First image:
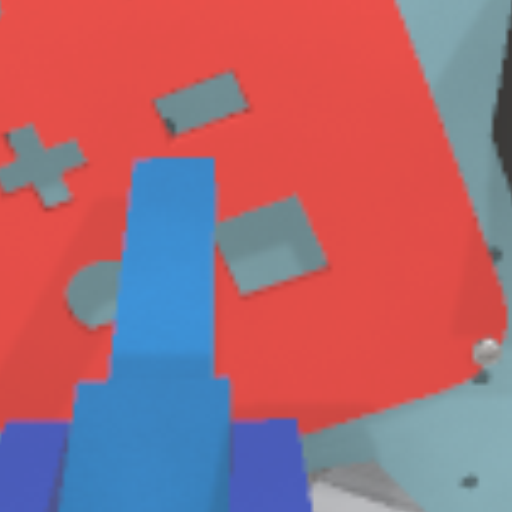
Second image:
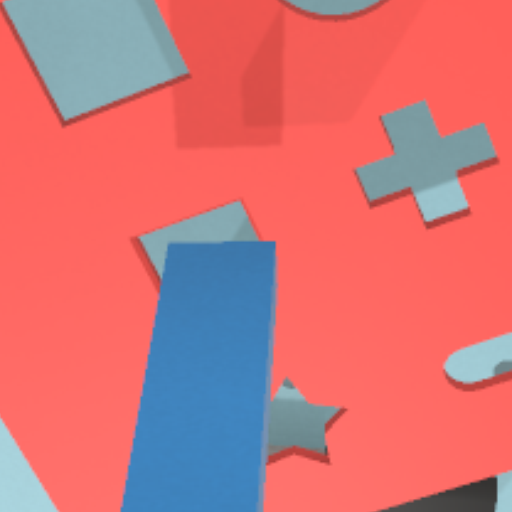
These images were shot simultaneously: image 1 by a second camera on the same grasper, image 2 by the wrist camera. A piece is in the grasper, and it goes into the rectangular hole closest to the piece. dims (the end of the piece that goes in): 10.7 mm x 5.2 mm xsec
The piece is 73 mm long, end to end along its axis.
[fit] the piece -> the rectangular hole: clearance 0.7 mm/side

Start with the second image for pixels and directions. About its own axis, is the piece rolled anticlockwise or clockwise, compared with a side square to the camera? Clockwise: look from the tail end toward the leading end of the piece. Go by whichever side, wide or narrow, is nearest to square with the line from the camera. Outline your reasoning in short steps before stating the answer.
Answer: Across its leading end, its midline runs from (177, 261) to (270, 260)
Square to the camera, that would run from (177, 255) to (269, 266)
So it's rolled about 9° anticlockwise
So: Anticlockwise

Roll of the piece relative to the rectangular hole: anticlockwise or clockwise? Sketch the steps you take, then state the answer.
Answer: Across its leading end, its midline runs from (177, 261) to (270, 260)
Matched to the rectangular hole, that would run from (181, 275) to (266, 246)
So it's rolled about 21° clockwise
So: Clockwise

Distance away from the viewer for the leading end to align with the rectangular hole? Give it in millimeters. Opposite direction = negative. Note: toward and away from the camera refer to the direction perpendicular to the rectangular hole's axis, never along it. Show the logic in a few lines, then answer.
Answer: The second image: leading end at (223, 261), rectangular hole at (199, 247)
The first image: leading end at (175, 172), rectangular hole at (200, 108)
Let g be the gap along the axis, d the offset away from the second image's camera, and s the offset to the right in the second image
s ≈ 2.6 mm
In the second image it looks 1.1 mm out along the axis: 0.5 g + 0.86 d - 0.01 s = 1.1
In the first image it looks 8.7 mm out along the axis: 0.47 g - 0.88 d - 0.05 s = 8.7
Solving: g = 10.2 mm, d = -4.6 mm
So: 4.6

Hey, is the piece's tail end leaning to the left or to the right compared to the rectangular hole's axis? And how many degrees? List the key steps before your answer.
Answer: Leading end at (223, 261)
30 mm back along its center line: (202, 439)
If it were straight, that would be at (205, 439)
The difference has a component of 3.6 px to the left
At about 11.73 px/mm, that's 3.6 / 11.73 = 0.3 mm
Its tail end leans asin(0.3 / 30) = 1° that way, so its leading end points to the right
So: Left, 1 degree
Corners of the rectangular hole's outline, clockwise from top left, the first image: (150, 103), (231, 72), (250, 112), (170, 142)
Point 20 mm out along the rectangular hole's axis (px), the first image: (196, 183)
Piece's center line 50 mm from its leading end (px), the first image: (159, 428)
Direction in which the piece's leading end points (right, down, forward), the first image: [0.03, -0.54, 0.84]
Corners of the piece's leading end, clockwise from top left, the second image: (176, 245), (269, 243), (270, 277), (178, 278)
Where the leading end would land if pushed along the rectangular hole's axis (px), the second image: (228, 212)
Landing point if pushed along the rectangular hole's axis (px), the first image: (178, 134)

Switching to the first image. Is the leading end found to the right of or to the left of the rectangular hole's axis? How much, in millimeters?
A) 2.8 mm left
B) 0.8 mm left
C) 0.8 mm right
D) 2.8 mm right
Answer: A

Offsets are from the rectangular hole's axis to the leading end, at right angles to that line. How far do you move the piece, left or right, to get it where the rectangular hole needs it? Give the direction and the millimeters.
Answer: 2.8 mm right
